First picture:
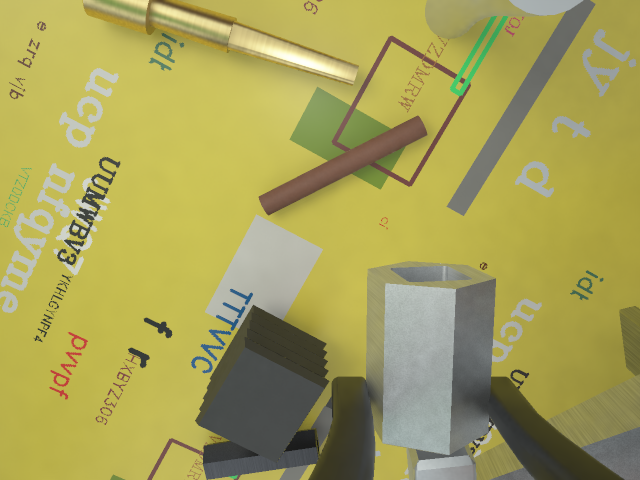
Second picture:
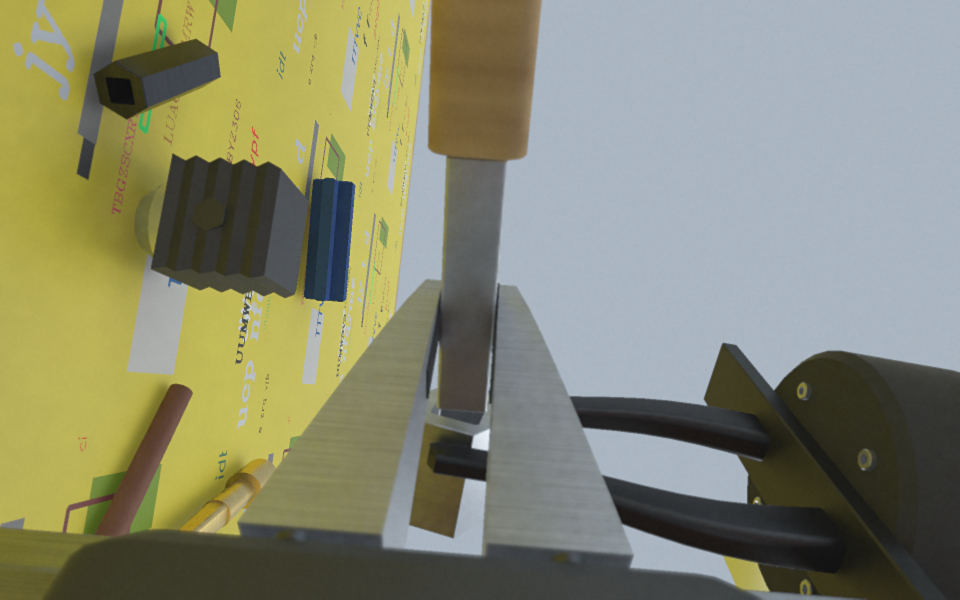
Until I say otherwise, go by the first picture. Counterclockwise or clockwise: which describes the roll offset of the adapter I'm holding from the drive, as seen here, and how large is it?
Counterclockwise, 11°.

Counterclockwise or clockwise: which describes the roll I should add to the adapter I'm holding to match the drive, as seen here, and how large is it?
Clockwise, 11°.

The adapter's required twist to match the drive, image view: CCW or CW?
CW

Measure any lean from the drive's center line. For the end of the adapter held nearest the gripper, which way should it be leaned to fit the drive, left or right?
left

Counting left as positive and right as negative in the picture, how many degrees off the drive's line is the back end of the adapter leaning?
-6°

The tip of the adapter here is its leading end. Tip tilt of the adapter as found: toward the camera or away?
As found, the tip is tilted 7° toward the camera.

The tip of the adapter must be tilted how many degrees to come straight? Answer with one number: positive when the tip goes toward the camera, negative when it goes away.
-7°

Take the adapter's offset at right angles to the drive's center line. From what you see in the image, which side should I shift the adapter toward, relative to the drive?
The right
